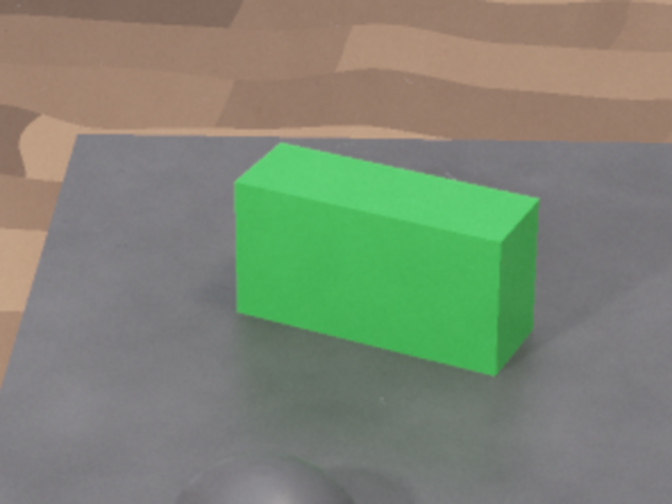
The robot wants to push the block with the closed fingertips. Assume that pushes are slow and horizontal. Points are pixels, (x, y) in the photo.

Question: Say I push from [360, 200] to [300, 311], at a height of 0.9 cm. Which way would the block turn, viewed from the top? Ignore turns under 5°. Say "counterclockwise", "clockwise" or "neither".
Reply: counterclockwise
